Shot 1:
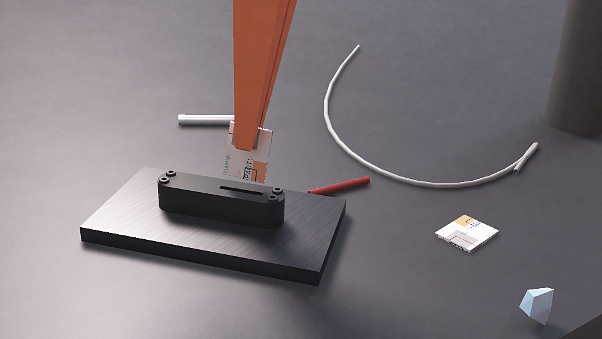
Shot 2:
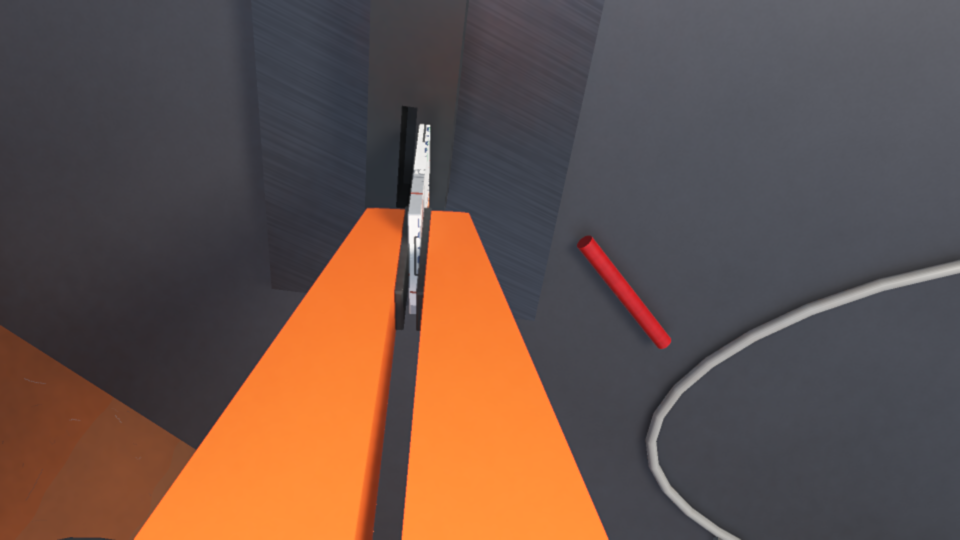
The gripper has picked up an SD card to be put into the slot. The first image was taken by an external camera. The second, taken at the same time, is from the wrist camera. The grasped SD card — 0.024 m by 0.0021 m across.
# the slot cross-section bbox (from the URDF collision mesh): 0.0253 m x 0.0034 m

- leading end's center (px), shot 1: (243, 178)
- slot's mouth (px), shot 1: (241, 190)
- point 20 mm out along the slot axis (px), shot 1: (241, 158)
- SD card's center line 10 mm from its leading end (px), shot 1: (246, 162)
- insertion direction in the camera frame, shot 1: [-0.05, 0.89, 0.45]
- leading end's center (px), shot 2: (424, 173)
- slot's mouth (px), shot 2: (406, 160)
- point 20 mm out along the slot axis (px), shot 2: (393, 202)
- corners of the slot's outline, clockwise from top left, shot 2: (401, 105), (417, 107), (410, 209), (395, 207)
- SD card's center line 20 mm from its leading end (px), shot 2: (418, 228)
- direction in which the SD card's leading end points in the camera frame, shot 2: [-0.01, -0.65, 0.76]
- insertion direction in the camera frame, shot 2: [0.04, -0.56, 0.82]
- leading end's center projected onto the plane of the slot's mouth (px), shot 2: (427, 162)
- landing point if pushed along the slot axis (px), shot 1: (243, 186)
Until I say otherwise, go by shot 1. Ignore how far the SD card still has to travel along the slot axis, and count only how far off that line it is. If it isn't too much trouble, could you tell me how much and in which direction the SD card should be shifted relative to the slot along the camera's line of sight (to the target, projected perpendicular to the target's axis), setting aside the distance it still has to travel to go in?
4.6 mm toward the camera
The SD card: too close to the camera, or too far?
Too far
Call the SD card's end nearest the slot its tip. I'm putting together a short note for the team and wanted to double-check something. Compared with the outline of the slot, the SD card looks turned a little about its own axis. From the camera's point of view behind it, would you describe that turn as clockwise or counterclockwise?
Counterclockwise
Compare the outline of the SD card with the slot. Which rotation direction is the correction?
Clockwise
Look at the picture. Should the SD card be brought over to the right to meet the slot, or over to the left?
left
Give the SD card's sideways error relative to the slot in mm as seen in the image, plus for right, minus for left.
+1.4 mm
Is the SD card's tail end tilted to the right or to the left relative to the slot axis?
right
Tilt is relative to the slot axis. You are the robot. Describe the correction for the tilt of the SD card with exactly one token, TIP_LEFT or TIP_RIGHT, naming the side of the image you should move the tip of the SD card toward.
TIP_RIGHT
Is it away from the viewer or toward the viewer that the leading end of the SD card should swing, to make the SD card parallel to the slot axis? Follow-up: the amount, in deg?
1 degree away
